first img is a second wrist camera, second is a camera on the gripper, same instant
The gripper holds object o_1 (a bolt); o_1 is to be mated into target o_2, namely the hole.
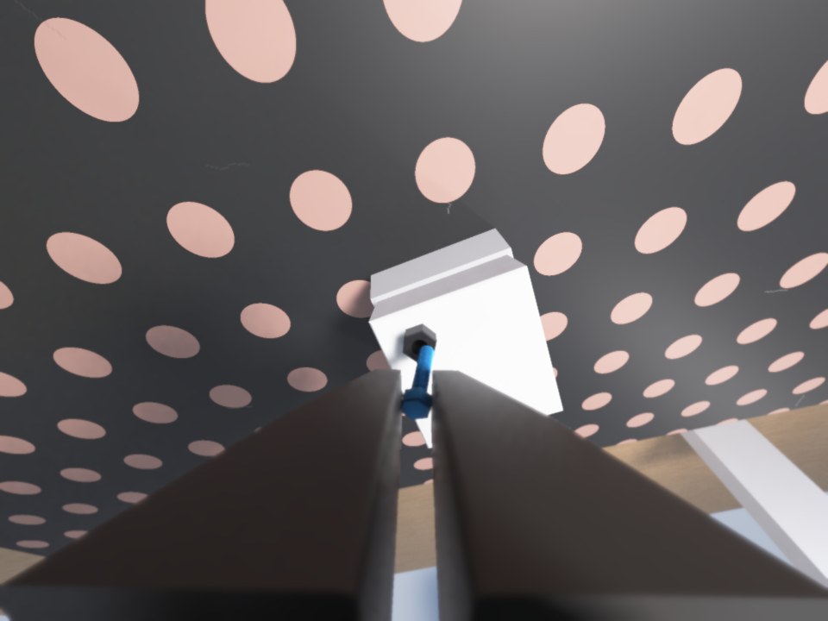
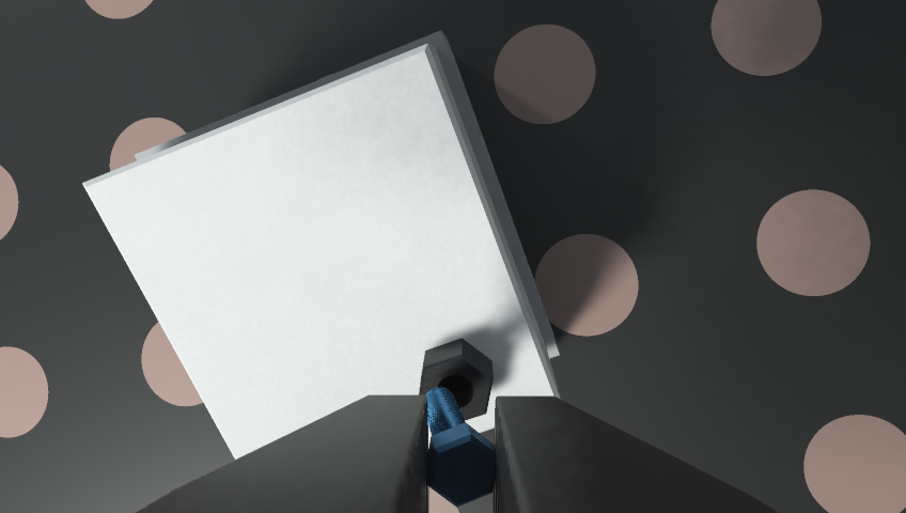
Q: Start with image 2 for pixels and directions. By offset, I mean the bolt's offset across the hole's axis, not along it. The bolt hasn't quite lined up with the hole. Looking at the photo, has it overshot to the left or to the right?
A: It has overshot to the left.
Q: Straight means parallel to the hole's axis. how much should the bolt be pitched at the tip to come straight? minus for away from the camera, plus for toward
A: +11°
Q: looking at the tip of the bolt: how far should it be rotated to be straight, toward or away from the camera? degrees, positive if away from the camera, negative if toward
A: -11°
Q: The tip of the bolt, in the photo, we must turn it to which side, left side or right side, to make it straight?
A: right
